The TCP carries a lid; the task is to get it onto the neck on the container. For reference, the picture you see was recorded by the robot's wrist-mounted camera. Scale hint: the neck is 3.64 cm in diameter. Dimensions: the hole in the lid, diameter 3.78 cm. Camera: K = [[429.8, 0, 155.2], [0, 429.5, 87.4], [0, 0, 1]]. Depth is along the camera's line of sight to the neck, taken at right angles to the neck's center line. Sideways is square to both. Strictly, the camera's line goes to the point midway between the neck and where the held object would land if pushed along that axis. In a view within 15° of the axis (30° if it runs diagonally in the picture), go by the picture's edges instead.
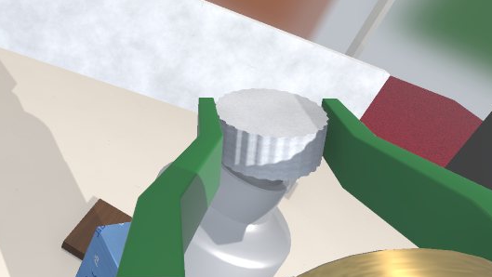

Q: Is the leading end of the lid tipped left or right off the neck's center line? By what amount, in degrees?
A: Right, 20 degrees

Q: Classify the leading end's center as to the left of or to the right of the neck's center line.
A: Right

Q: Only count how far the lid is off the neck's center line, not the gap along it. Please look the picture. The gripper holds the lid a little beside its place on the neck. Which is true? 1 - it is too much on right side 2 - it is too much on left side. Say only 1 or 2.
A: 1

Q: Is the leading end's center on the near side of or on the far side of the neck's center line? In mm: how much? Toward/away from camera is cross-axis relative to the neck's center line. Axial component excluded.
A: Near side, 3.0 mm

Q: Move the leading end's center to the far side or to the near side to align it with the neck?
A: Far side

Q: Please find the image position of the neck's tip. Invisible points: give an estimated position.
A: [250, 161]

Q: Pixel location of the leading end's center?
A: [265, 149]

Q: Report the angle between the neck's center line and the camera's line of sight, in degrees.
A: 63 degrees

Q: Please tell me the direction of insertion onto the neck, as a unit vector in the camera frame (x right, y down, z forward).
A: [-0.37, 0.84, 0.40]

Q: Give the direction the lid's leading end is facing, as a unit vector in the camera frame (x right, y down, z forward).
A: [0.00, 0.92, 0.40]

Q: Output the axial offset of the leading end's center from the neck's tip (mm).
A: 9.3 mm

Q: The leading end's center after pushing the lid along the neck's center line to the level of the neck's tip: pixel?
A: [254, 167]

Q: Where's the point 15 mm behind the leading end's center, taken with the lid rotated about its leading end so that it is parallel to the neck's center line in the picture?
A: [283, 118]

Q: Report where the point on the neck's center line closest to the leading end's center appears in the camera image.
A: [261, 143]
